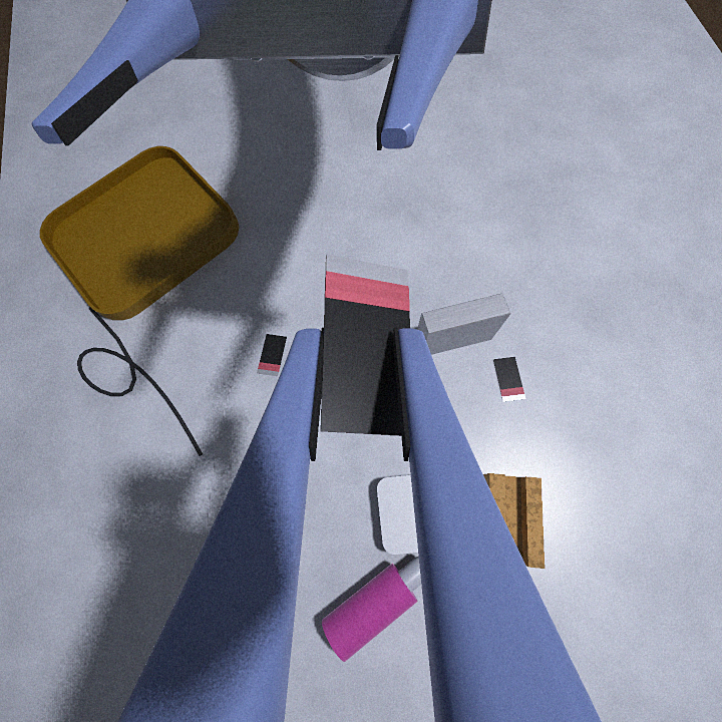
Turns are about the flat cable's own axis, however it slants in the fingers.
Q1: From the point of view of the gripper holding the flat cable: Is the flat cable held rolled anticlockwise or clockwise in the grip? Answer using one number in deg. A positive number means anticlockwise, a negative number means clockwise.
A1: -19
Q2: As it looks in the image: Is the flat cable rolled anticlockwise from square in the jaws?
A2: No
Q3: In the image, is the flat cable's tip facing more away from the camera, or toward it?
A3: Away
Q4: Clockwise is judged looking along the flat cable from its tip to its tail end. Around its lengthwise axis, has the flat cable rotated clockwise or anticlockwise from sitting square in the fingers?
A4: Anticlockwise
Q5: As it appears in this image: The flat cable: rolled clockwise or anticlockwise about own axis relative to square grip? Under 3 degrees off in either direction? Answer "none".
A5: Clockwise
